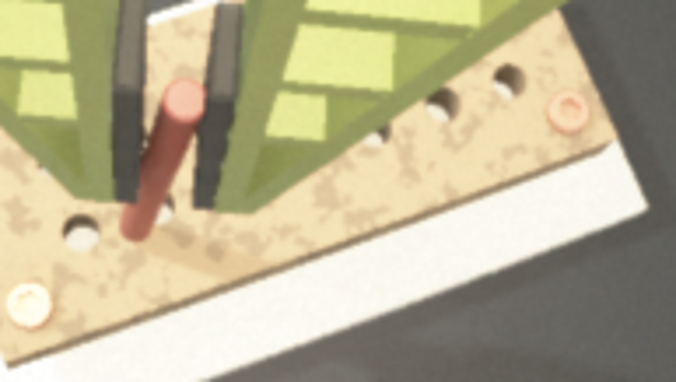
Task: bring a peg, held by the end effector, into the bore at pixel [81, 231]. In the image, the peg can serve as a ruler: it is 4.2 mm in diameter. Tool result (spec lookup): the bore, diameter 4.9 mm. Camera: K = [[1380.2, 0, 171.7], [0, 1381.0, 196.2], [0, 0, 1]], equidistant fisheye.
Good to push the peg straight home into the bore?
No. Swing the peg's rear end 5° left, pivoting on its tip. Move the peg 6.8 mm left. Then push it straight in.
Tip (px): (135, 226)
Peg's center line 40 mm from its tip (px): (173, 129)
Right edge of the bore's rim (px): (100, 231)
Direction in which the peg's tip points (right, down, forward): [-0.12, 0.25, 0.96]
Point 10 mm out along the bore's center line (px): (77, 210)

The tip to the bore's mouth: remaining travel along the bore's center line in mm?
Hard to tell from nearly end-on: probably 0 to 18 mm. A side view would help.
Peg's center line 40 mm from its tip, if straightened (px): (135, 122)
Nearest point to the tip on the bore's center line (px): (80, 226)
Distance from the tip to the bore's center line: 6.8 mm
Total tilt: 5°
